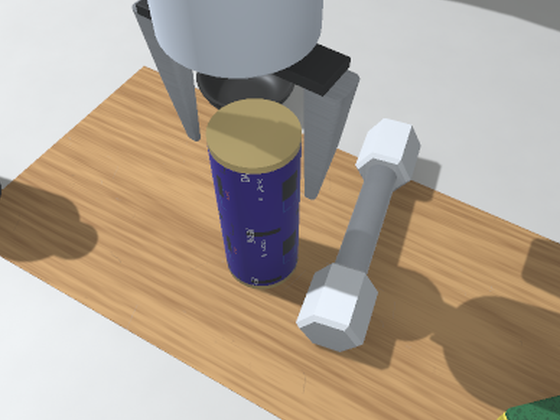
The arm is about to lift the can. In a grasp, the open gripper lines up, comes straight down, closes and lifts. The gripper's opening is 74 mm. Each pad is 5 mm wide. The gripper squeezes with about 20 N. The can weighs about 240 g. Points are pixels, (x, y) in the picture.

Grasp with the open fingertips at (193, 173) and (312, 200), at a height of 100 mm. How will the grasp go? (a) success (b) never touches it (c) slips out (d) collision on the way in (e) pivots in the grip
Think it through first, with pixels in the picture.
Way in: clear.
The fingers overlap it by 34 mm from their tips.
Width at the pads: 49 mm
Once gripped, the pads press on it about 20° from head-on.
Weight: about 240 g
Center of mass: (259, 204), 12 mm horizontally from the middle of where it's gripped
The pads can hold that.
Answer: a
